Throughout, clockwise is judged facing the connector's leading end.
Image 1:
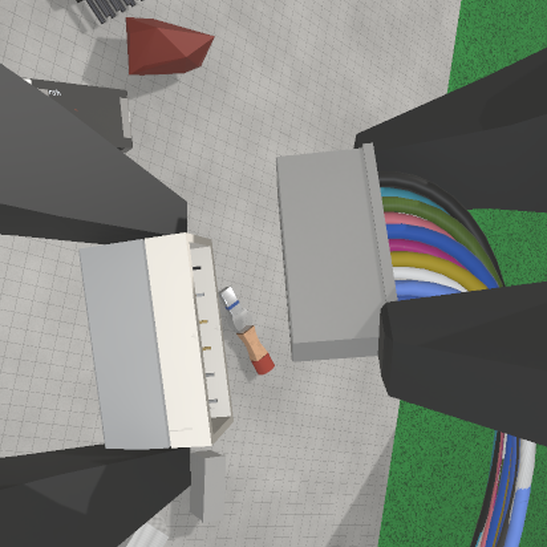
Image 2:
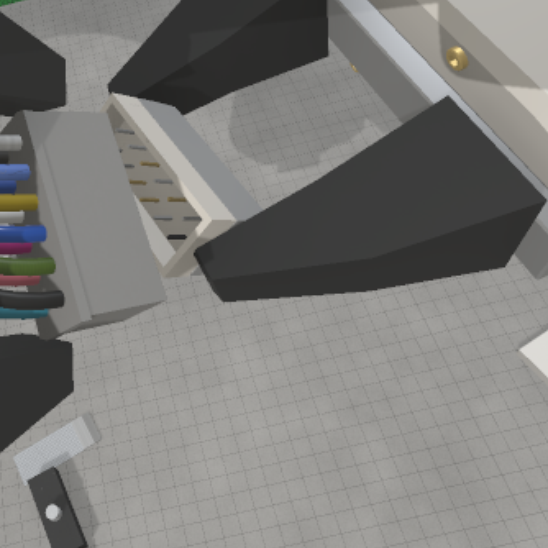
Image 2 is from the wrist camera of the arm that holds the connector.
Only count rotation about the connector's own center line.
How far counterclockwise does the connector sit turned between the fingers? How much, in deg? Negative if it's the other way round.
-21
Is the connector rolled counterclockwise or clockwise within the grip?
Clockwise
